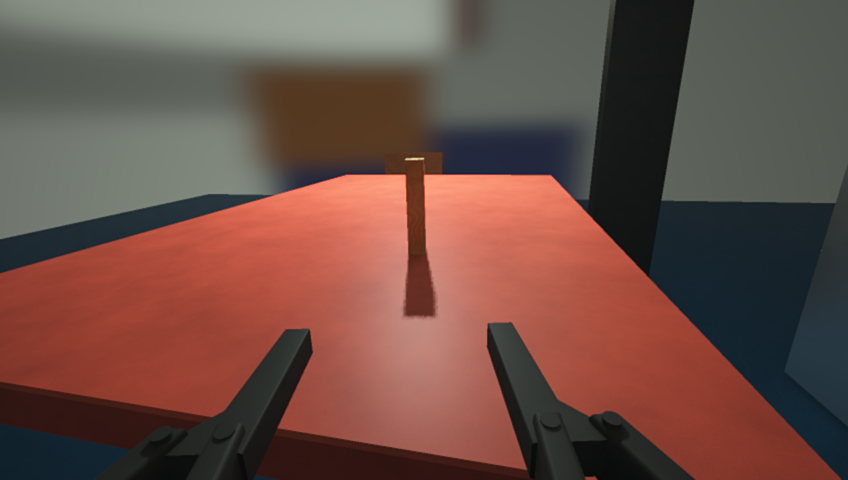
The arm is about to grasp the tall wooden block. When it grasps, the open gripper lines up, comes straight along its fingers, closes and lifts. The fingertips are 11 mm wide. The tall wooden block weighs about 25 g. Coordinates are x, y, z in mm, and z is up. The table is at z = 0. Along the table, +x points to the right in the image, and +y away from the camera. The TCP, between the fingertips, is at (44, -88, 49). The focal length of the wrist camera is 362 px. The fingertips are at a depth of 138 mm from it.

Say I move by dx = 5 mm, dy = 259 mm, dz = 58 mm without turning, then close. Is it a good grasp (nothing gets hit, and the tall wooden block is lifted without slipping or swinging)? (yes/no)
no

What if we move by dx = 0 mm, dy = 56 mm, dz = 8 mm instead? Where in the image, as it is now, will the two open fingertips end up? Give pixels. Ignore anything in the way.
(341, 267) and (469, 264)

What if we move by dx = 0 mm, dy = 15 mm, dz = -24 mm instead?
(327, 369) and (479, 364)

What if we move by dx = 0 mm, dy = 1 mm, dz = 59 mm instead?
(292, 187) and (491, 182)
